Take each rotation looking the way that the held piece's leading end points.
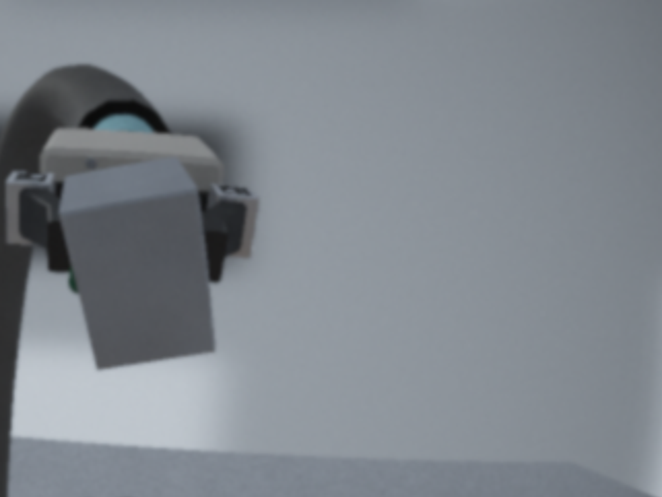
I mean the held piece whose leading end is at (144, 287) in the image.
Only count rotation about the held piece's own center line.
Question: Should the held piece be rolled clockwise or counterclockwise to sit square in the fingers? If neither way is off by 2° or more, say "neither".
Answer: Counterclockwise
